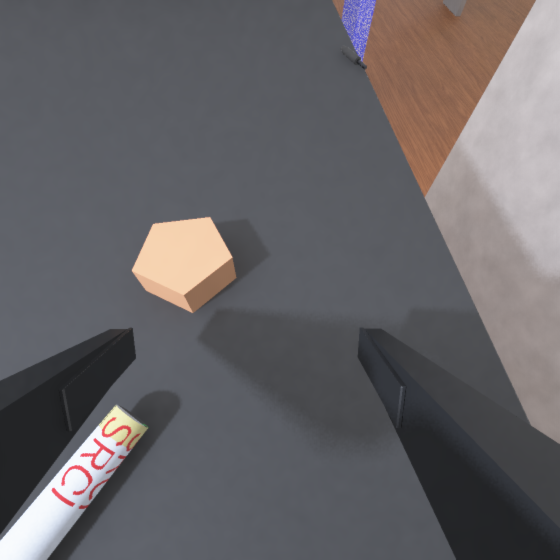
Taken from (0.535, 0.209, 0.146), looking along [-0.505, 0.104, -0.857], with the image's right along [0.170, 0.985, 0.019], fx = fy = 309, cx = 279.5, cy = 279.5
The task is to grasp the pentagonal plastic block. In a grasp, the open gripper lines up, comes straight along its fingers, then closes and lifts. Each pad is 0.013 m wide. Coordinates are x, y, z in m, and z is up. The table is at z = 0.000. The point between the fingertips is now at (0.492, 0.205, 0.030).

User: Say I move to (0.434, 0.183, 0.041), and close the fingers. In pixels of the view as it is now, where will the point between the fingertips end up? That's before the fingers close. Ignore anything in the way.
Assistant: (180, 219)

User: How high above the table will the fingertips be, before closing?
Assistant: 0.041 m

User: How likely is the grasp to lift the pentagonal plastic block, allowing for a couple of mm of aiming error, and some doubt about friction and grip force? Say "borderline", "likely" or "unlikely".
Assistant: unlikely
